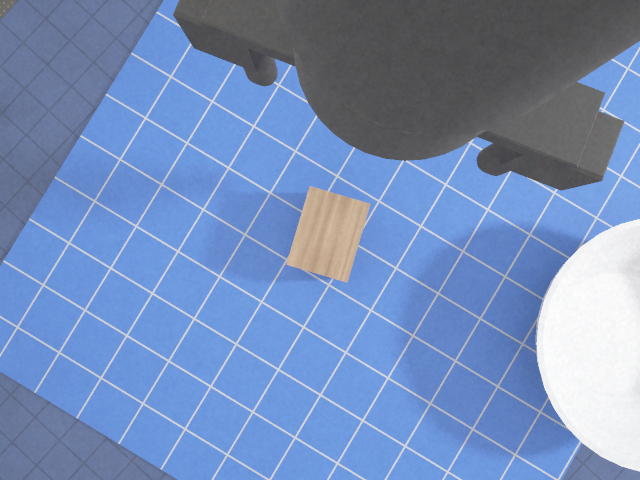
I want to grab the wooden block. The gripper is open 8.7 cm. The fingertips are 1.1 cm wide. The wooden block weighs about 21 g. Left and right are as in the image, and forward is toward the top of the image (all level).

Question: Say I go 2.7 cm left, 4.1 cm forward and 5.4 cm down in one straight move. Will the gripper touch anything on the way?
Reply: No.
